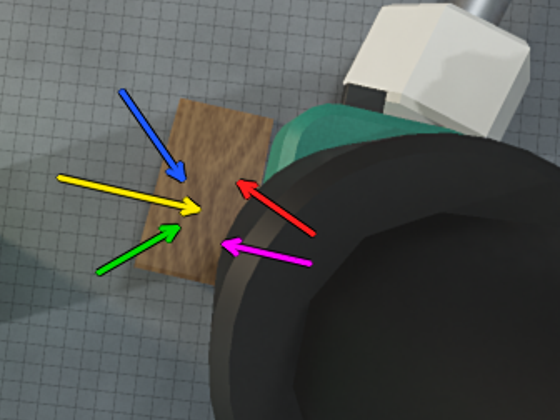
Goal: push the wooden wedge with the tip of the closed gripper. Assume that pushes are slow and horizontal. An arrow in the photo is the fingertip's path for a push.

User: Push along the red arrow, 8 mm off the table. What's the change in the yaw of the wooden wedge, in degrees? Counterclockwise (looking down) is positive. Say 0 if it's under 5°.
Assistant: 18
